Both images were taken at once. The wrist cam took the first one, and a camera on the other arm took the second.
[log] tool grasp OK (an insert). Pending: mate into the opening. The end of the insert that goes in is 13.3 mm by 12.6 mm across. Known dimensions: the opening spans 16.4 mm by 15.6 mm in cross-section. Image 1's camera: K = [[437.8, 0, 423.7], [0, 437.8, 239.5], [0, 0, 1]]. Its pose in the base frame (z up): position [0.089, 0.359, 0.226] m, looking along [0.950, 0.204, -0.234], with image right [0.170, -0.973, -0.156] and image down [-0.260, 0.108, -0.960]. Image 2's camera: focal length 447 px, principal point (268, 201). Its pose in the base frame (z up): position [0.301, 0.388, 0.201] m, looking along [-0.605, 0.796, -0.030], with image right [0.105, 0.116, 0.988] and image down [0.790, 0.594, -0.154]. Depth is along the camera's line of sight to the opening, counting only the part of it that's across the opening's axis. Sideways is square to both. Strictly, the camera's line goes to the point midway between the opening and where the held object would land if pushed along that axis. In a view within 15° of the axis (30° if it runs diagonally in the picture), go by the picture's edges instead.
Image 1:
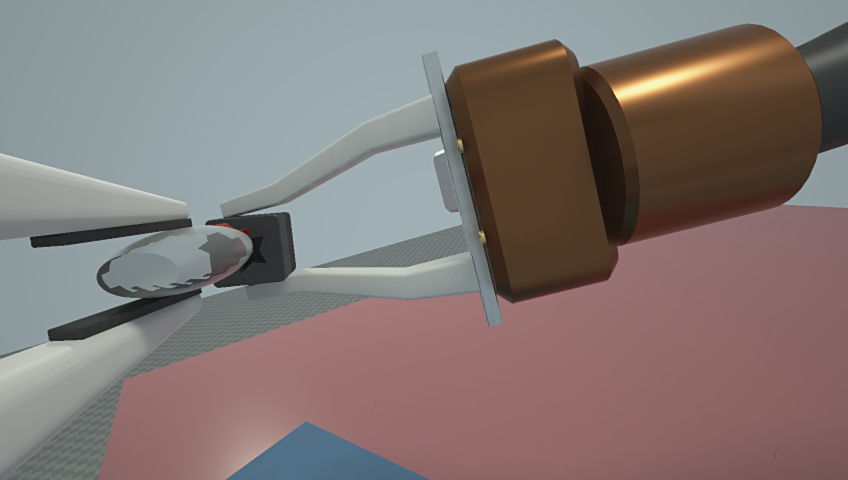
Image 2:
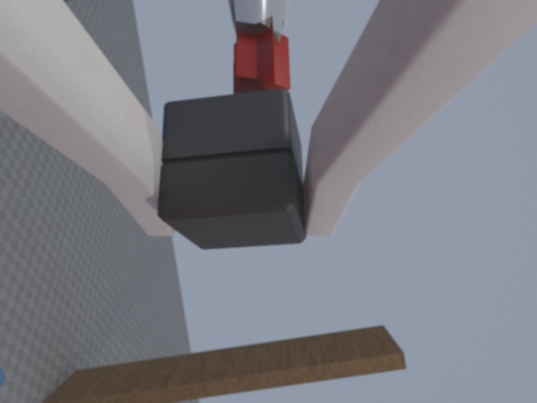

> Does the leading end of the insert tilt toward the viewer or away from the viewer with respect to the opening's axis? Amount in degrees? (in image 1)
0°
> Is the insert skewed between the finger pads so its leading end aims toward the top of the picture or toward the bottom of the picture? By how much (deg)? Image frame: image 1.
0°
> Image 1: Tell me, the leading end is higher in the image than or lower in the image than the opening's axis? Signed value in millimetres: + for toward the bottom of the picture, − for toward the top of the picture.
-5
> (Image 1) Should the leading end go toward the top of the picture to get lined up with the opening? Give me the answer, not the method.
no
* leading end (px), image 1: (235, 241)
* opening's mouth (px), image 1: (245, 251)
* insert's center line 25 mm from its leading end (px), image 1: (208, 250)
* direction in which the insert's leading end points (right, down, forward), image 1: [-0.11, -0.11, 0.99]
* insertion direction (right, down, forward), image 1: [-0.11, -0.11, 0.99]
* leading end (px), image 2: (260, 88)
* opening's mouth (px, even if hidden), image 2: (238, 126)
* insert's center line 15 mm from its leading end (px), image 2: (258, 33)
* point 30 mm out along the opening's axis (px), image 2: (238, 15)
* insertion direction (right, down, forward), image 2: [0.02, 0.94, -0.33]
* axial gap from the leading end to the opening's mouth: 9 mm
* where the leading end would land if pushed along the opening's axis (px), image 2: (260, 124)
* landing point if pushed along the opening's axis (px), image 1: (243, 238)
